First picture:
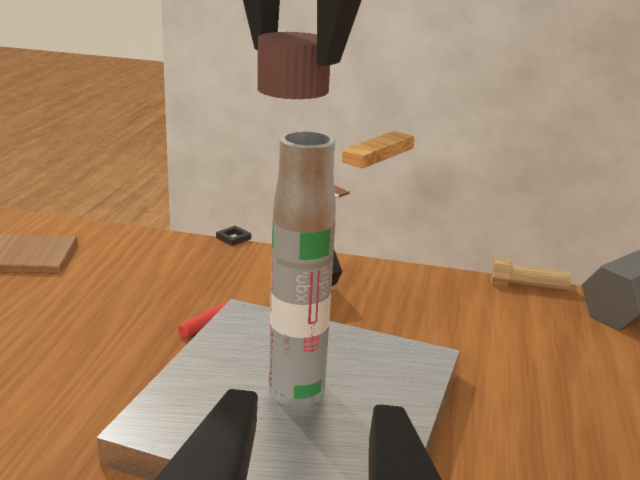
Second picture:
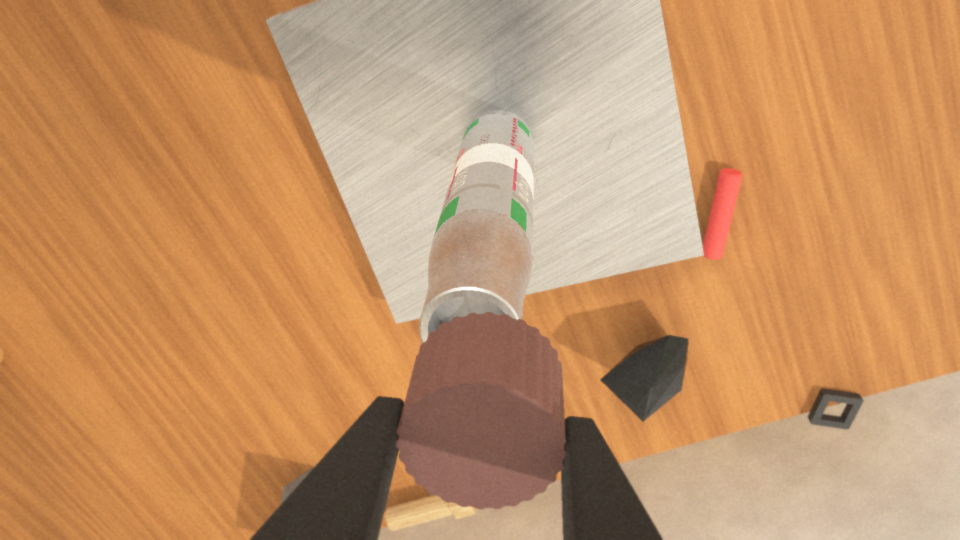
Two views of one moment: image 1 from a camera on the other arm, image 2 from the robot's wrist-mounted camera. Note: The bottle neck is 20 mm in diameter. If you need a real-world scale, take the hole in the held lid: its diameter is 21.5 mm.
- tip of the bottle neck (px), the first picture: (307, 138)
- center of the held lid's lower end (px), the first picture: (293, 90)
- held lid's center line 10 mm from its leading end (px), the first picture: (294, 61)
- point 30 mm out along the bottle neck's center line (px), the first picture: (311, 53)
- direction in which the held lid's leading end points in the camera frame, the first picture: [-0.04, 0.90, 0.43]
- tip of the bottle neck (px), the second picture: (469, 332)
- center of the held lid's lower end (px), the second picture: (488, 374)
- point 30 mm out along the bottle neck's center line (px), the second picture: (453, 441)
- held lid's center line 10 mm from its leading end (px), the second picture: (484, 413)
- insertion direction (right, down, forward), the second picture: [0.07, -0.49, 0.87]
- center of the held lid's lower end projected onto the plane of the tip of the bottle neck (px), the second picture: (493, 318)
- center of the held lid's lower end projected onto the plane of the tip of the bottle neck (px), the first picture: (291, 137)

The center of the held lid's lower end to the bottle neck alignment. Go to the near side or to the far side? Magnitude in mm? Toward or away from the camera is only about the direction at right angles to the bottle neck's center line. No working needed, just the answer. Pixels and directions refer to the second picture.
far side, 3.9 mm

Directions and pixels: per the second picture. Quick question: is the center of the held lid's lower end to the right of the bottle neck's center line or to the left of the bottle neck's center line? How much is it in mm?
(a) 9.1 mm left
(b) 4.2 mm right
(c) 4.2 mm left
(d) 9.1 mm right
b
